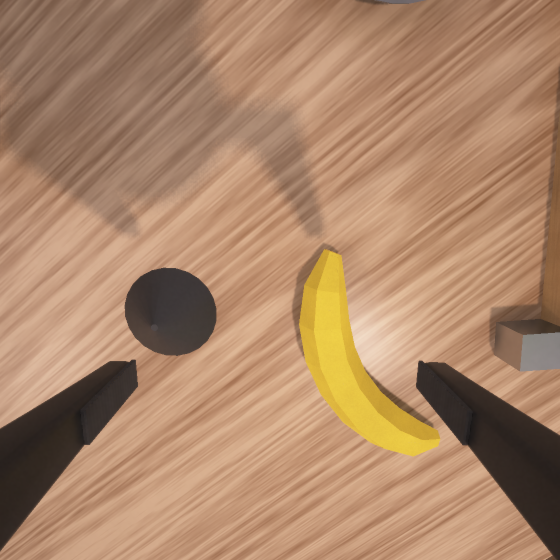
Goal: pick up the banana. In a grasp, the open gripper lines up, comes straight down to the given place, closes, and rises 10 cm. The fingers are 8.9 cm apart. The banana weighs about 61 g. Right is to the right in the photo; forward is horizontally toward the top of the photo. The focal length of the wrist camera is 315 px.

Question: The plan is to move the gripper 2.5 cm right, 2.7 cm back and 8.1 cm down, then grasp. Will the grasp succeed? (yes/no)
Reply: yes

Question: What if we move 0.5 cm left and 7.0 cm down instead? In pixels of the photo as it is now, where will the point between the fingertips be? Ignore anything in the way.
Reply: [268, 310]

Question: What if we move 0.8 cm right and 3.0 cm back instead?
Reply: [299, 456]

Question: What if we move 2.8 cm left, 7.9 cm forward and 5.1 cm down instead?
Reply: [210, 143]

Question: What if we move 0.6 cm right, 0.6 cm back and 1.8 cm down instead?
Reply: [292, 364]

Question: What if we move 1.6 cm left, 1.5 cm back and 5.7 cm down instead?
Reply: [246, 345]

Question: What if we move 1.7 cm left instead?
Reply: [223, 373]

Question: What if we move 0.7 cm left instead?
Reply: [255, 373]
